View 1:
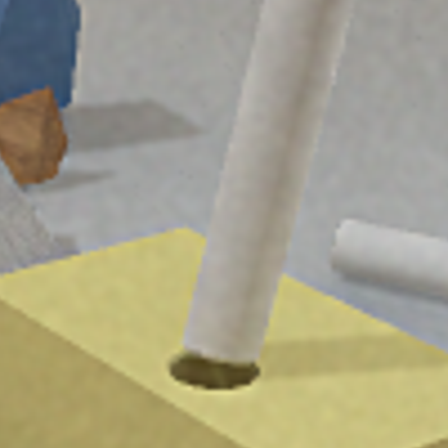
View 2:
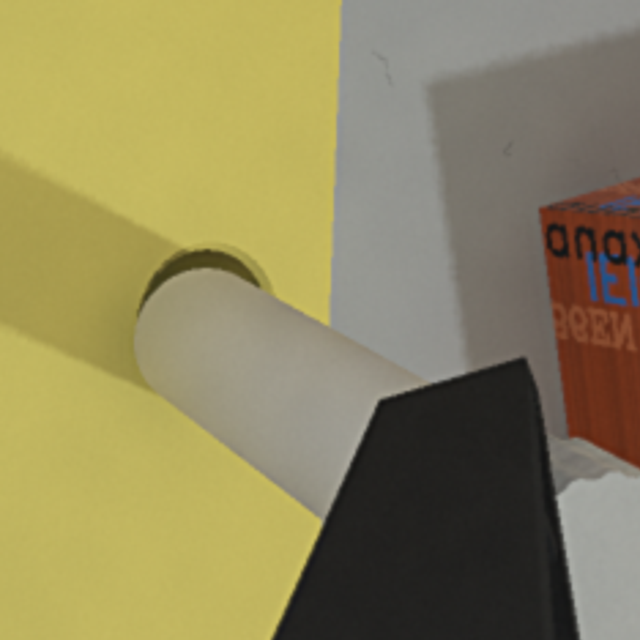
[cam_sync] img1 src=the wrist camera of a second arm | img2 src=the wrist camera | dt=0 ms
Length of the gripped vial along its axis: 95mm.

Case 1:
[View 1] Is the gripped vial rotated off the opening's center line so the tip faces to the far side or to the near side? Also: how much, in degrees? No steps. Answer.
near side, 14°
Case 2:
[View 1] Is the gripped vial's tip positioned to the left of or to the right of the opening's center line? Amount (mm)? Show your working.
Tip at (219, 354), opening at (212, 368)
Gap along the axis ≈ 1.9 mm
Pushed straight in, it lands at (217, 364)
Its miss has a component of 4.7 px right
Scale that way ≈ 5.21 px/mm
Offset = 4.7 / 5.21 = 0.9 mm
So: right, 0.9 mm
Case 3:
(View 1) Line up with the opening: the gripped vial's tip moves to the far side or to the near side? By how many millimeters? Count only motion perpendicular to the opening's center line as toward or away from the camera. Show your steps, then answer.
View 1: tip at (219, 354), opening at (212, 368)
View 2: tip at (200, 337), opening at (209, 325)
Let g be the gap along the axis, d the offset away from view 1's camera, and s the offset to the right in view 1
s ≈ 0.9 mm
In view 1 it looks 2.7 mm out along the axis: 0.9 g + 0.43 d = 2.7
In view 2 it looks 1.4 mm across the axis (down is positive): 0.83 d - 0.55 s = 1.4
Solving: g = 1.9 mm, d = 2.3 mm
So: near side, 2.3 mm
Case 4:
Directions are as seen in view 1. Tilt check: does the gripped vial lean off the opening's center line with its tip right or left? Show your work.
Tip at (219, 354)
50 mm back along its center line: (289, 77)
If it were straight, that would be at (255, 84)
The difference has a component of 34.1 px right
At about 5.8 px/mm, that's 34.1 / 5.8 = 5.9 mm
Its tail end leans asin(5.9 / 50) = 7° that way, so its tip points left
So: left
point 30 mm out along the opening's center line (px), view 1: (232, 215)
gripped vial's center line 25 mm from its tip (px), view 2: (277, 387)
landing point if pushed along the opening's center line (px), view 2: (191, 335)
